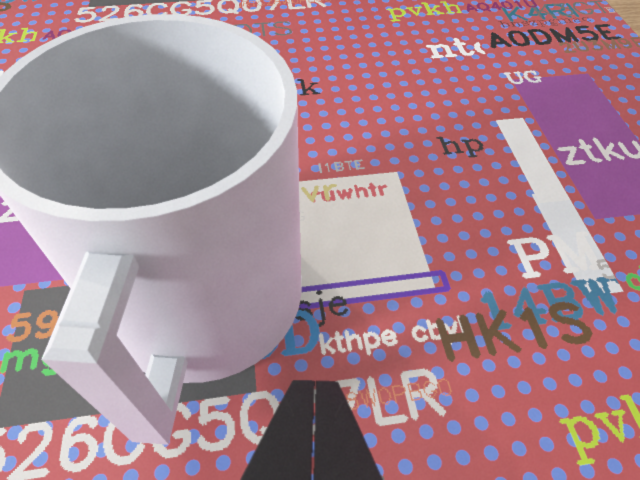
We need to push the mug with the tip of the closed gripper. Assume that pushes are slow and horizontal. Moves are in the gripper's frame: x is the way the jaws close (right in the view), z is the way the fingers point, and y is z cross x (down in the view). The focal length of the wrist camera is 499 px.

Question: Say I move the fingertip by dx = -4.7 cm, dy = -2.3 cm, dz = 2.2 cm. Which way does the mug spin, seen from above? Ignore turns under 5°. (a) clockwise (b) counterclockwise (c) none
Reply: a

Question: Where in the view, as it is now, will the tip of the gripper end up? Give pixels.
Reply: (164, 282)

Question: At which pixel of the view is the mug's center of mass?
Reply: (180, 240)

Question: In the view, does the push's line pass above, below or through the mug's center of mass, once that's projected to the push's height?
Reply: Below it

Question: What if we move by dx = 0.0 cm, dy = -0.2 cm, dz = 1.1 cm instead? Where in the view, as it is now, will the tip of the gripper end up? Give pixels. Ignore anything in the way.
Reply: (315, 367)

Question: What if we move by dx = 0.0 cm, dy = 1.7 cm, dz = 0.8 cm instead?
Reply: (313, 430)

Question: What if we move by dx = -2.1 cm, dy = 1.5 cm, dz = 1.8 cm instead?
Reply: (245, 408)
